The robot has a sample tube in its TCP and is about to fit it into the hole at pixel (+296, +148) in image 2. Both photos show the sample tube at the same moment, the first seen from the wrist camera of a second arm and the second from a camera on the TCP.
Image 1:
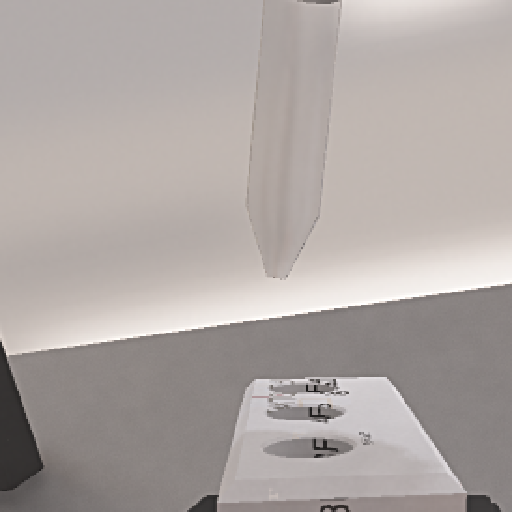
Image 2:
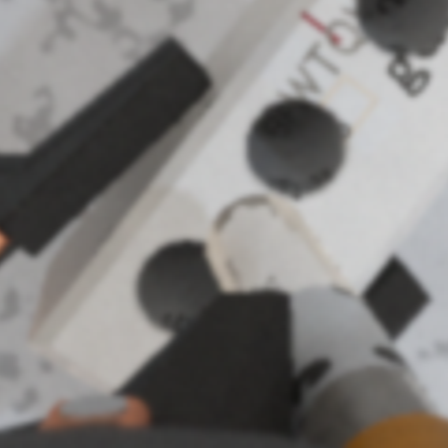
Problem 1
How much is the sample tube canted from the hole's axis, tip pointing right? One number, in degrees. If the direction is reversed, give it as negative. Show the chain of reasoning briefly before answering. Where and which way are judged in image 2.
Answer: Tip at (243, 217)
50 mm back along its center line: (327, 359)
If it were straight, that would be at (261, 344)
The difference has a component of 65.5 px right
At about 10.34 px/mm, that's 65.5 / 10.34 = 6.3 mm
Its rear end leans asin(6.3 / 50) = 7° that way, so its tip points left
Answer: -7

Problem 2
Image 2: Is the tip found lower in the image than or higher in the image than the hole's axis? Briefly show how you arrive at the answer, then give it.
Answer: Tip at (243, 217), hole at (296, 148)
Gap along the axis ≈ 24.6 mm
Pushed straight in, it lands at (237, 173)
Its miss has a component of 22.0 px toward the bottom of the picture
Scale that way ≈ 6.98 px/mm
Offset = 22.0 / 6.98 = 3.2 mm
Answer: lower

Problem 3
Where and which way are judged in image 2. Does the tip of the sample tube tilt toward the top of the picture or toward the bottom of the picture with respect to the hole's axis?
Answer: up

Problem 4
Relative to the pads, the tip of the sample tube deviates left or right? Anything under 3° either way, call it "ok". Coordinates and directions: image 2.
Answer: left
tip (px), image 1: (276, 278)
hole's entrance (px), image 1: (305, 411)
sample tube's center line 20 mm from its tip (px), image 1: (288, 154)
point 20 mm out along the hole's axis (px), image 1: (302, 301)
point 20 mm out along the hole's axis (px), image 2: (306, 180)
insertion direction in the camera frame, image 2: [-0.24, -0.22, 0.95]
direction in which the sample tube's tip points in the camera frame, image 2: [-0.36, -0.25, 0.90]
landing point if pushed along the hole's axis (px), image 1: (280, 421)

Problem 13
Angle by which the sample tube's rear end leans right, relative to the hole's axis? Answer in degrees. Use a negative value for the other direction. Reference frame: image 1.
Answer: 7

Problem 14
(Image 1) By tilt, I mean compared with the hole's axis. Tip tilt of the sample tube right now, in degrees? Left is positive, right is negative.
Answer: +7°
